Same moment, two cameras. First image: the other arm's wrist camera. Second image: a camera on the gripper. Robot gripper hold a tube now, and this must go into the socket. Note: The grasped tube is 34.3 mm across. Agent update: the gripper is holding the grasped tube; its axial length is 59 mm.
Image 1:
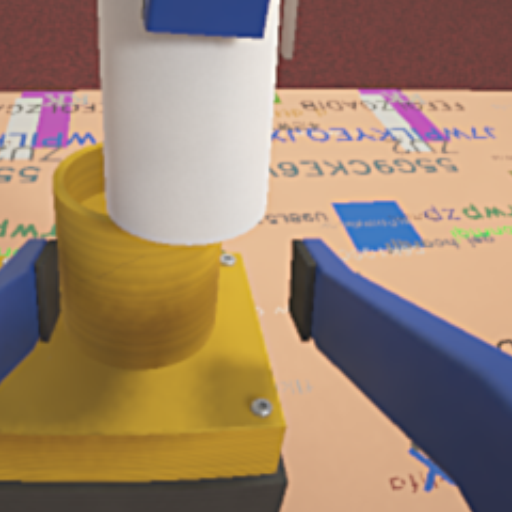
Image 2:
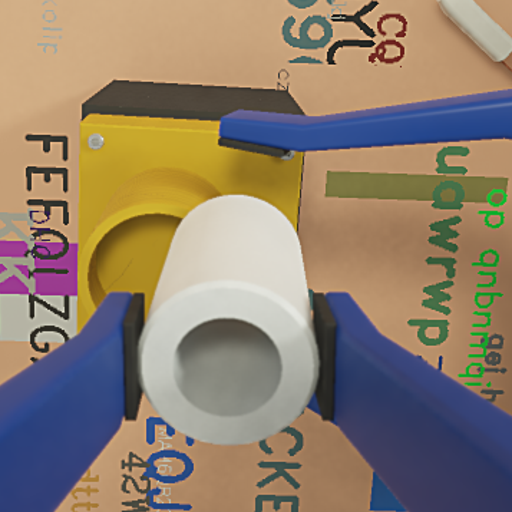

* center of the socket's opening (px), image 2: [156, 279]
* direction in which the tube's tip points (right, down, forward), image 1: [0.00, 0.91, 0.41]
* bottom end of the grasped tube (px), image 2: [235, 257]
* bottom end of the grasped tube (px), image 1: [186, 201]
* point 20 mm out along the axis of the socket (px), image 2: [150, 308]

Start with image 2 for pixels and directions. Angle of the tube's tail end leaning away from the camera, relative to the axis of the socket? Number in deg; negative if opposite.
1
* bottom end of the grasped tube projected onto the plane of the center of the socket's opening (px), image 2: [235, 251]
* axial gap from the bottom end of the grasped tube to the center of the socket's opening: 5.5 mm

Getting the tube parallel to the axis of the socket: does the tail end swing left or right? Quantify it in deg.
right, 3°
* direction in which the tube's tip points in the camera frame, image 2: [0.04, -0.26, 0.97]
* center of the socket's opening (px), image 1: [139, 176]
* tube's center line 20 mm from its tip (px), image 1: [187, 114]
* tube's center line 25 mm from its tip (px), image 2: [232, 295]
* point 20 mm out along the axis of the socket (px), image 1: [139, 101]

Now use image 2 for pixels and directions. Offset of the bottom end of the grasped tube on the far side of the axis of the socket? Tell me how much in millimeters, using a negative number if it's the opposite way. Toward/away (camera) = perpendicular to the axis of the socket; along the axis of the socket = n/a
-10.1

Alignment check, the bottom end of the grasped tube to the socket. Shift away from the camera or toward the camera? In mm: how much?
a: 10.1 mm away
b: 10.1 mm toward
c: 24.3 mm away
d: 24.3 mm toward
a

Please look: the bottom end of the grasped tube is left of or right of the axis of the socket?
right
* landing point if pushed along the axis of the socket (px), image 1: [185, 222]

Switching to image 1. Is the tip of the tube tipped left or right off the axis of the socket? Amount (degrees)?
right, 1°

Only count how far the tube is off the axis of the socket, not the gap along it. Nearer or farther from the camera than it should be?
nearer

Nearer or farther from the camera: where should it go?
farther
